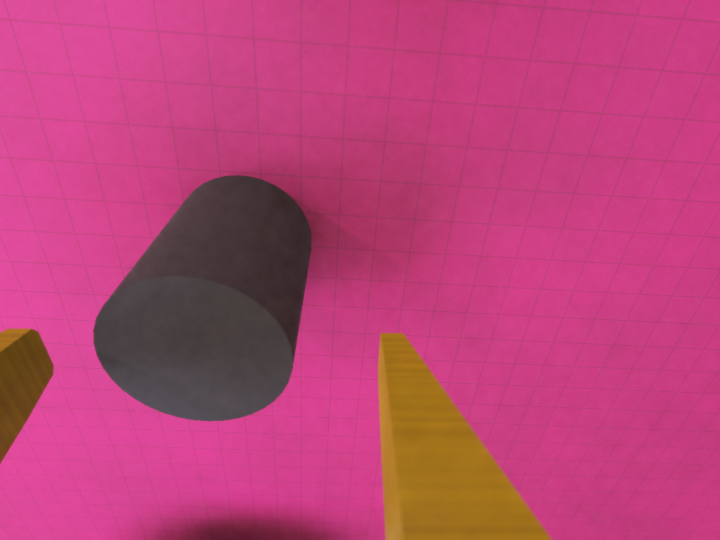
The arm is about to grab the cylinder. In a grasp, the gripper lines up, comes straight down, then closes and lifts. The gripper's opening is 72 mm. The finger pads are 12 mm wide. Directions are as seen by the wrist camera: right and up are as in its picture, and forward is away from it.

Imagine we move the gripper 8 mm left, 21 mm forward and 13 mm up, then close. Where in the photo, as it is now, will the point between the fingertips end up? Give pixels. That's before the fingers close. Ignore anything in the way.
[211, 287]

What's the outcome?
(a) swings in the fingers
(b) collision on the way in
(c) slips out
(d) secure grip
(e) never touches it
d

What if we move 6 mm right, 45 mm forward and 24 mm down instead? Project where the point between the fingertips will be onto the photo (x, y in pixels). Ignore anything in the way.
[279, 400]

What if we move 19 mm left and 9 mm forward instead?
[146, 342]

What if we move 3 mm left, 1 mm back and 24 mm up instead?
[199, 241]

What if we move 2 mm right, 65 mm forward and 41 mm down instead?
[276, 431]
